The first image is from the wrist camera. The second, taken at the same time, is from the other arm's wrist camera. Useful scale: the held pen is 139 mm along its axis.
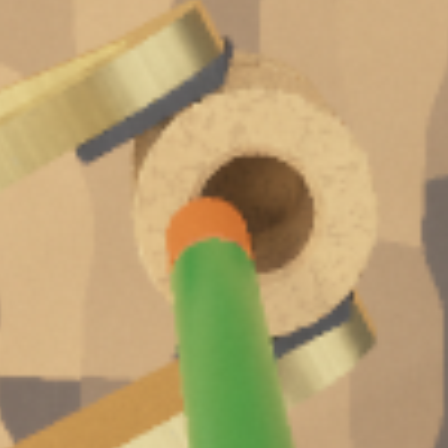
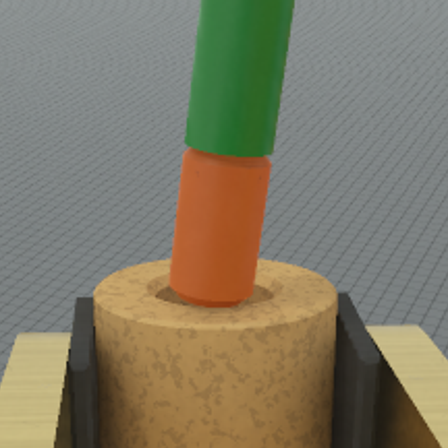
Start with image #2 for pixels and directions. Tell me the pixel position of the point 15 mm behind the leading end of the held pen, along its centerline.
(230, 134)
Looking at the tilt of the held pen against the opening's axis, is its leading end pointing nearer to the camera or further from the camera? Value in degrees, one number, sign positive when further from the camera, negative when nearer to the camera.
2
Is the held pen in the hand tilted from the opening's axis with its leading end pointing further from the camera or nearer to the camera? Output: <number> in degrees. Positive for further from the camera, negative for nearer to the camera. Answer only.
2
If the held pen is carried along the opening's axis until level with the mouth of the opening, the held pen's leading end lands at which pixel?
(209, 302)
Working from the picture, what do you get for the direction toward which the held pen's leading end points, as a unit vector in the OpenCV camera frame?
[-0.10, 0.93, 0.35]
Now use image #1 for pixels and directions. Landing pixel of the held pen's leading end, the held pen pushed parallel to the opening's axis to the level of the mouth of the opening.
(206, 234)
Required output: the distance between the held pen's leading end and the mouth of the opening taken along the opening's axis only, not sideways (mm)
1
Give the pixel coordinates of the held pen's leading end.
(206, 235)
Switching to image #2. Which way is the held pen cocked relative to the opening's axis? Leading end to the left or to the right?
Left
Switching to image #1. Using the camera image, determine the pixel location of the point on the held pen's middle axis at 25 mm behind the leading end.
(220, 321)
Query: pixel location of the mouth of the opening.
(256, 216)
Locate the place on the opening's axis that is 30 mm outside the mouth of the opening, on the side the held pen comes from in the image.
(275, 273)
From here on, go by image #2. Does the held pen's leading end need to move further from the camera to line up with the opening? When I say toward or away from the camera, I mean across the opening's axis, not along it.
Yes
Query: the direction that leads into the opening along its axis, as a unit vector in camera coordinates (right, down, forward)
[0.02, 0.95, 0.31]
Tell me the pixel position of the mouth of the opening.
(214, 286)
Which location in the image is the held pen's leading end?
(209, 296)
